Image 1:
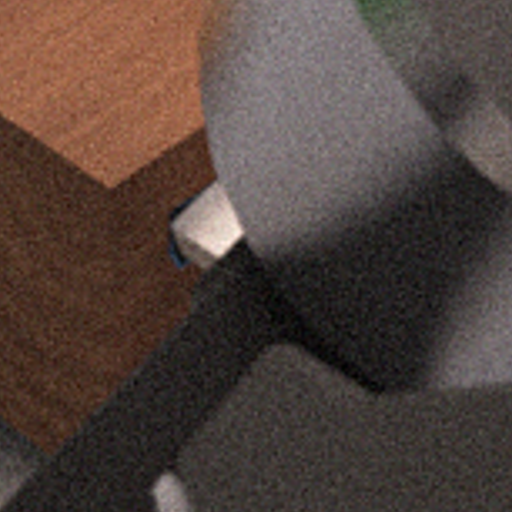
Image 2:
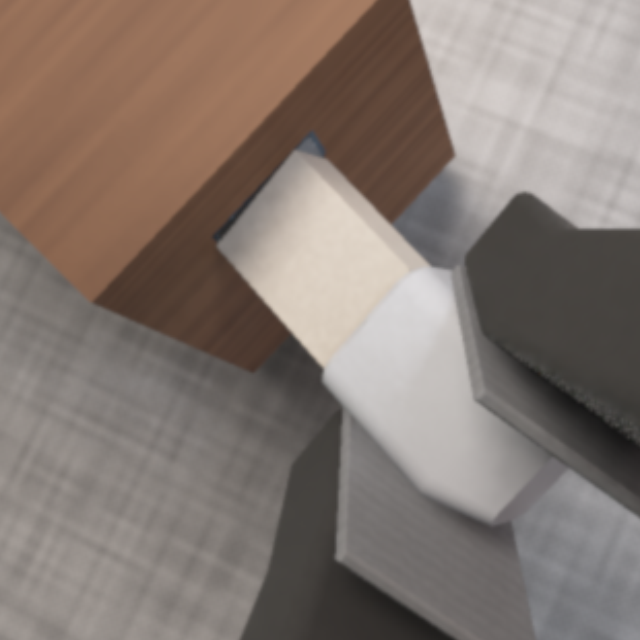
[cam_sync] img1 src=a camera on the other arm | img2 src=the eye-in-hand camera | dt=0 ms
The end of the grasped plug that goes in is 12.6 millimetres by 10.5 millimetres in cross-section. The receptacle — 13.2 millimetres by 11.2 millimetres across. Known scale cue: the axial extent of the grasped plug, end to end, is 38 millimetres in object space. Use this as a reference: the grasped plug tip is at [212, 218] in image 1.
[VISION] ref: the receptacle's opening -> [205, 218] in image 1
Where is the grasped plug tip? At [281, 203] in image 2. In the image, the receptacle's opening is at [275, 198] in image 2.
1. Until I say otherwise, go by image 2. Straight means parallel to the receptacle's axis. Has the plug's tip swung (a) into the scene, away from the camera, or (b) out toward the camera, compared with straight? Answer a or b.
a
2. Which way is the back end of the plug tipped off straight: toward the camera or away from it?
The back end is tipped toward the camera.
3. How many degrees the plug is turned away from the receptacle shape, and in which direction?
17° counterclockwise
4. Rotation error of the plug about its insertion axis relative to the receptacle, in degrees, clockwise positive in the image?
-17
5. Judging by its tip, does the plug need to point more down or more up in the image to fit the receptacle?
down
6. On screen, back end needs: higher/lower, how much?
Higher, 4°
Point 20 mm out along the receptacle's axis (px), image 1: [316, 293]
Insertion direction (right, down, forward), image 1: [-0.67, -0.55, 0.50]
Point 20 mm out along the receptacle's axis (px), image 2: [418, 328]
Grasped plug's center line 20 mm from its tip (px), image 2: [409, 341]
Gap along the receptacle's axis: 1.2 mm
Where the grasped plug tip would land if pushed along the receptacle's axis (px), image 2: [273, 195]
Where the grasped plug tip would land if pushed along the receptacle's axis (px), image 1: [206, 213]
